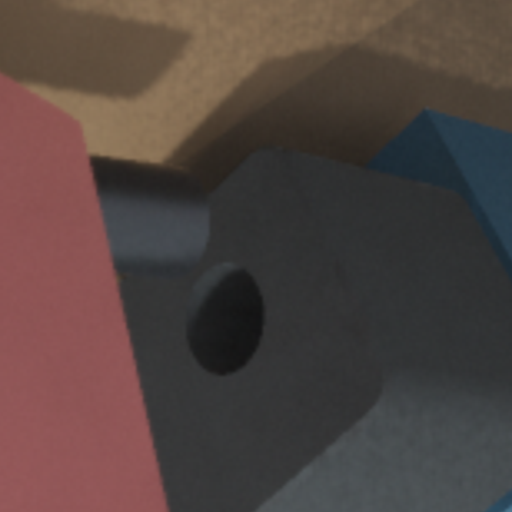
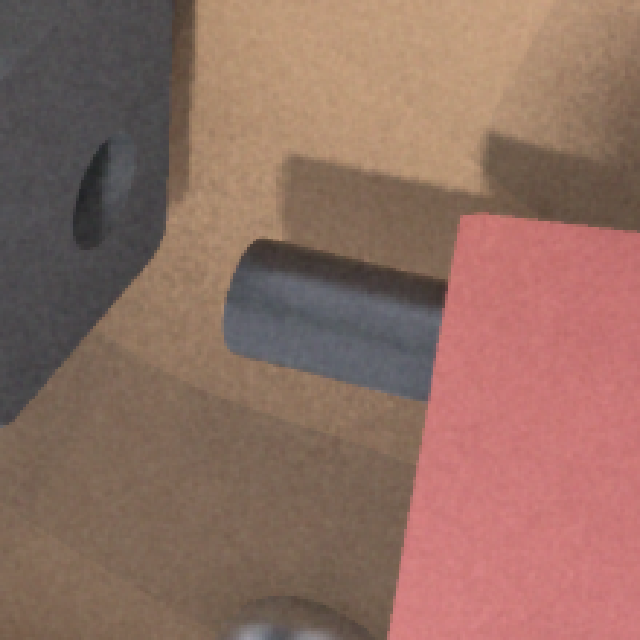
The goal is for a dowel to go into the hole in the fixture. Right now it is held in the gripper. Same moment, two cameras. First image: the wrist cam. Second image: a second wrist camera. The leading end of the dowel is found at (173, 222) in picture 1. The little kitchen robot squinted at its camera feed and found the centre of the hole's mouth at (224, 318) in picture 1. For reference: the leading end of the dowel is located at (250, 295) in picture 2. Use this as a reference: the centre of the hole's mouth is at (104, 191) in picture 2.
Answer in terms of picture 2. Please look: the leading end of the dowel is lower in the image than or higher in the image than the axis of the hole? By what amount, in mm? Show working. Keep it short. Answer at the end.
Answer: Leading end at (250, 295), hole at (104, 191)
Gap along the axis ≈ 10.8 mm
Pushed straight in, it lands at (119, 252)
Its miss has a component of 53.6 px down in the image
Scale that way ≈ 14.03 px/mm
Offset = 53.6 / 14.03 = 3.8 mm
Answer: 3.8 mm lower
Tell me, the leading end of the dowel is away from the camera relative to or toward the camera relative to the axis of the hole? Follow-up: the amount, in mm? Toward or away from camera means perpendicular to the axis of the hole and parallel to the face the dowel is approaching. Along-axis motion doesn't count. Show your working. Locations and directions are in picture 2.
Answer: Picture 2: leading end at (250, 295), hole at (104, 191)
Picture 1: leading end at (173, 222), hole at (224, 318)
Let g be the gap along the axis, d the offset away from picture 2's camera, and s the offset downward in picture 2
s ≈ 3.8 mm
In picture 2 it looks 12.4 mm out along the axis: 0.92 g + 0.39 d - 0.01 s = 12.4
In picture 1 it looks -6.5 mm across the axis (down is positive): -1.0 d = -6.5
Solving: g = 10.8 mm, d = 6.5 mm
Answer: 6.5 mm away
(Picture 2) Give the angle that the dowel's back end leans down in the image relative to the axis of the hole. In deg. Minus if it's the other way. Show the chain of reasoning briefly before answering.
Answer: Leading end at (250, 295)
10 mm back along its center line: (376, 326)
If it were straight, that would be at (376, 337)
The difference has a component of 10.2 px up in the image
At about 14.3 px/mm, that's 10.2 / 14.3 = 0.7 mm
Its back end leans asin(0.7 / 10) = 4° that way, so its leading end points down in the image
Answer: -4
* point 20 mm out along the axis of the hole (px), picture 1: (39, 285)
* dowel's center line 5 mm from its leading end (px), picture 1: (123, 216)
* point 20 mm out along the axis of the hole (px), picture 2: (360, 273)
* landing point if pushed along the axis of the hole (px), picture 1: (269, 242)
